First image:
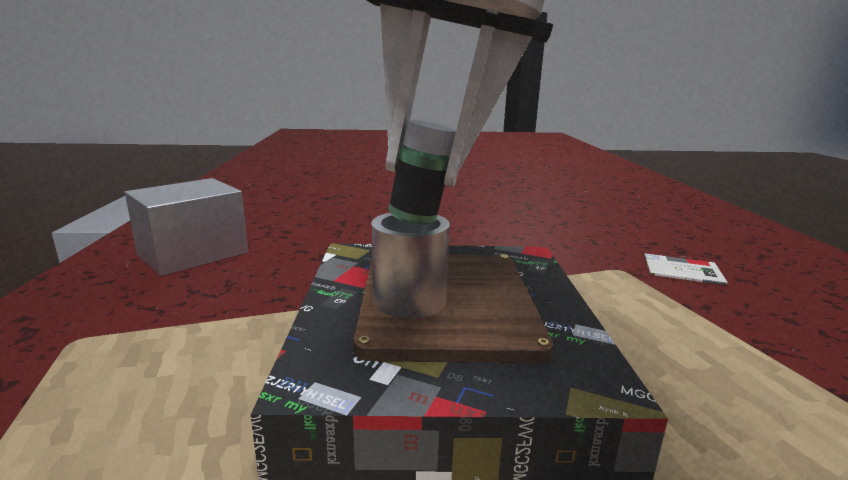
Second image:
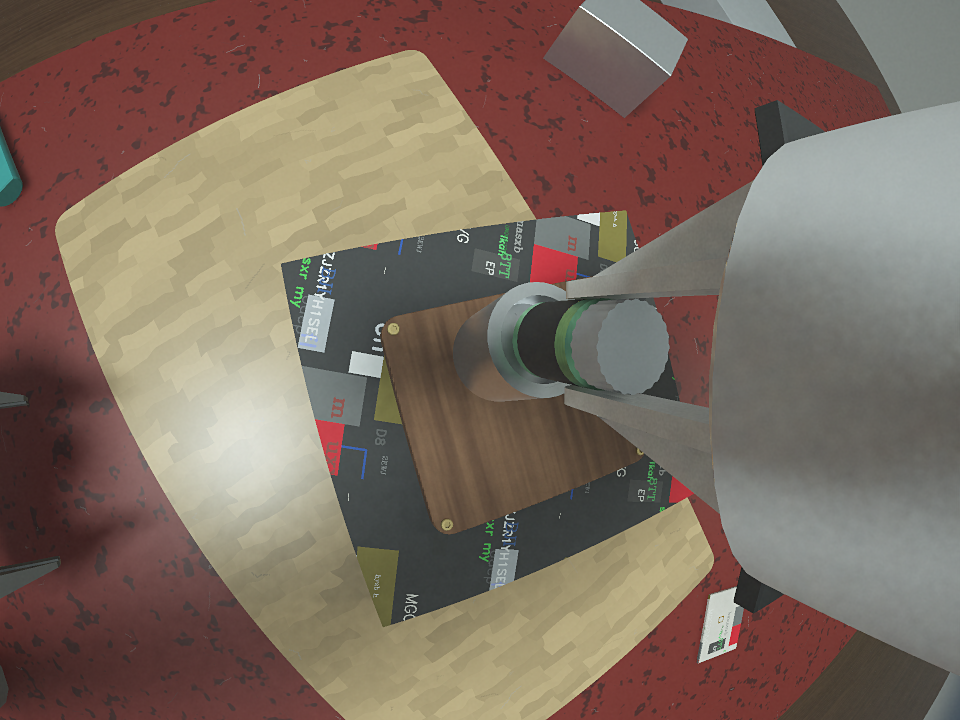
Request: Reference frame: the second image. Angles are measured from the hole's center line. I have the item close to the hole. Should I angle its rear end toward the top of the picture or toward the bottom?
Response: Top
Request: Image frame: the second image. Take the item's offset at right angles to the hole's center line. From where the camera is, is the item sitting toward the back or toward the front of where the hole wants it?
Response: front
